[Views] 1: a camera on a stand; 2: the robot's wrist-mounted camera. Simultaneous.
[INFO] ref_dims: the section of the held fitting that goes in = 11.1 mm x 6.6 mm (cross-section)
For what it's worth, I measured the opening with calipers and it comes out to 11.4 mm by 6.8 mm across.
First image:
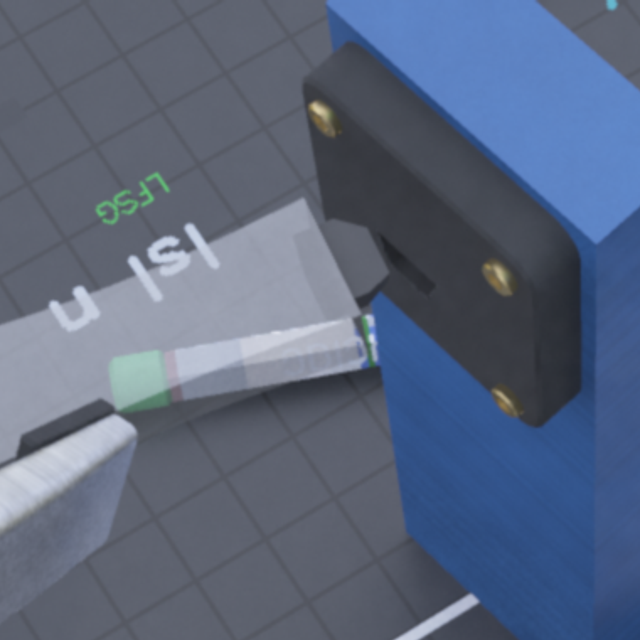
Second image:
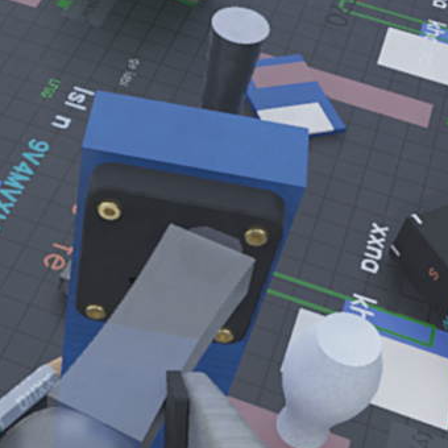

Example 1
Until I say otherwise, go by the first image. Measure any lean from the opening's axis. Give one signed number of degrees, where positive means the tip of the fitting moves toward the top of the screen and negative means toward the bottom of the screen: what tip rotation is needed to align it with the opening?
18
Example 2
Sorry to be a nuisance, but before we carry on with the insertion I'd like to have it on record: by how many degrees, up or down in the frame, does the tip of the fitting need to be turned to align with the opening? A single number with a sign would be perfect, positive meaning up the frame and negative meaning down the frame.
+18°
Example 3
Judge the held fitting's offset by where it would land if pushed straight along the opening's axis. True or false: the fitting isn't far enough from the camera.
True
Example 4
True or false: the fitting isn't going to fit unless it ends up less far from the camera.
False
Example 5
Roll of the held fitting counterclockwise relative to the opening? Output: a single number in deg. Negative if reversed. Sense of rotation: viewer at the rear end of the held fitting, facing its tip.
4
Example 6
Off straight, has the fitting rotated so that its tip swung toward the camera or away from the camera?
Toward the camera
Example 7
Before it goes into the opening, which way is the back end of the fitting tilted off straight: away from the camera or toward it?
The back end is tilted 8° away from the camera.
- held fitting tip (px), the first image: (379, 259)
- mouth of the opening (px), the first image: (407, 270)
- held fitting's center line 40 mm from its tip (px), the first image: (63, 388)
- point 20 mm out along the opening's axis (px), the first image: (295, 367)
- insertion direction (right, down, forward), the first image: [0.71, -0.65, 0.26]
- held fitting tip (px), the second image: (221, 240)
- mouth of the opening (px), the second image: (151, 290)
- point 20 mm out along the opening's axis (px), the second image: (139, 360)
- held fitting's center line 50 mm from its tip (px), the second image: (95, 430)
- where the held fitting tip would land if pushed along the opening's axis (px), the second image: (226, 196)
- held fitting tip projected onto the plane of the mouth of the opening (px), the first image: (453, 195)
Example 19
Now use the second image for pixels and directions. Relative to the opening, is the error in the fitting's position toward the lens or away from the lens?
Toward the lens
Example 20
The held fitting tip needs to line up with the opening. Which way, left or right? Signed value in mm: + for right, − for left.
-13.1
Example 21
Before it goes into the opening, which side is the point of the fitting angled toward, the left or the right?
It's angled toward the right.
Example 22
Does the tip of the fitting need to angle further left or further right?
Further left
